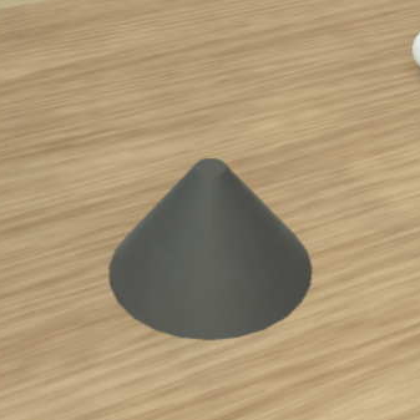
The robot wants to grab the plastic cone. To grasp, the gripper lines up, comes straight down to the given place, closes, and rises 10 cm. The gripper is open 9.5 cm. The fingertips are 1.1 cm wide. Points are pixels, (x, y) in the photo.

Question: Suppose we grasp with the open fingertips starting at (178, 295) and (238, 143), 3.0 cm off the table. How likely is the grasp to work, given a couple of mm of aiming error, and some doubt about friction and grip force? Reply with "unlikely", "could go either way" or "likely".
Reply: could go either way
